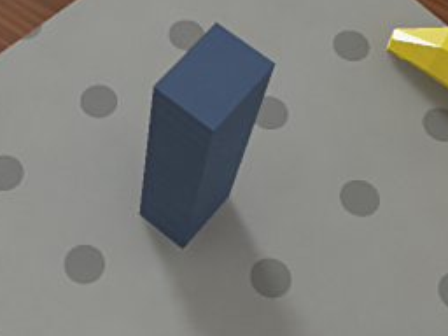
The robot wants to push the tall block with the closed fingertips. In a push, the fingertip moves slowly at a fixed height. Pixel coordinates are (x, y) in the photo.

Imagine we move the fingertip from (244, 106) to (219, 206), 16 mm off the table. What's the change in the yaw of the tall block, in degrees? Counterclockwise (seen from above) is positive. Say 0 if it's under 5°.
-31

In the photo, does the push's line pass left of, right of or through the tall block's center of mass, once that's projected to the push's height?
Right of it

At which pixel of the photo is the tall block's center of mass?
(197, 150)

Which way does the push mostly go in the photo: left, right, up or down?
down
